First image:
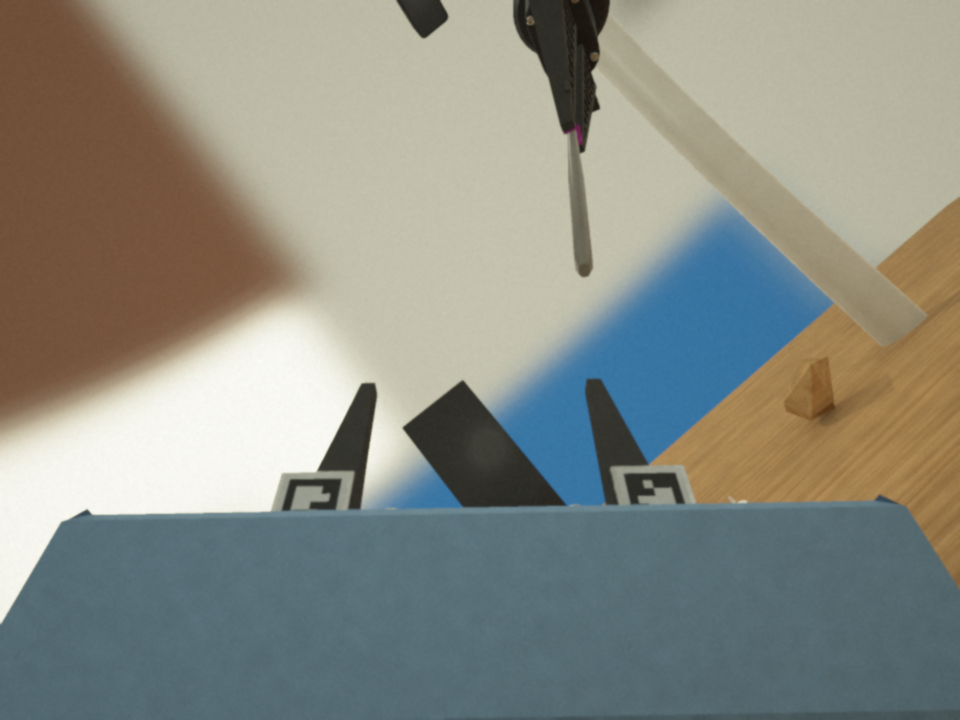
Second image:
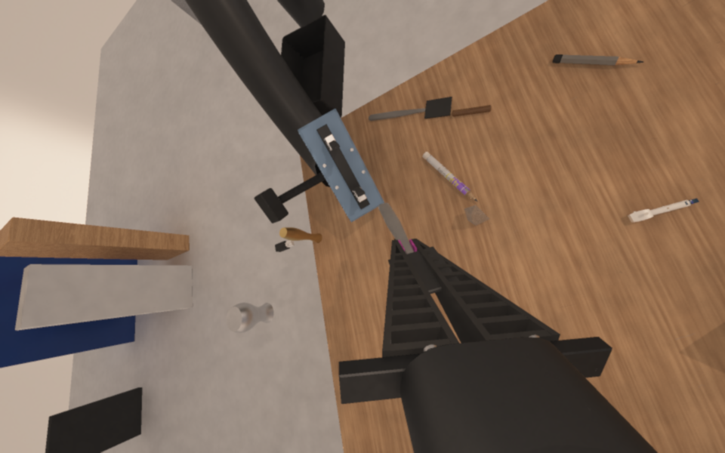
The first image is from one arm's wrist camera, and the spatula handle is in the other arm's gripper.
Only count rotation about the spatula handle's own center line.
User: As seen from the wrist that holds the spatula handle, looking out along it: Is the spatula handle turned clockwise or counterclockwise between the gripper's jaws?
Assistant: counterclockwise

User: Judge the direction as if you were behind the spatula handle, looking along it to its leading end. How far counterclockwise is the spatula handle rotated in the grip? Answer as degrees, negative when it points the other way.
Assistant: 14.8

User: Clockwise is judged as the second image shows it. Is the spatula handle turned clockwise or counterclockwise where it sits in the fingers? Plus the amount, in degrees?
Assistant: 14.8° counterclockwise

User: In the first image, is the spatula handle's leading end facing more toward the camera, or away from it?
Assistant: toward

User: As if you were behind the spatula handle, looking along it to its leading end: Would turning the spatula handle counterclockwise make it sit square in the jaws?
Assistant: no
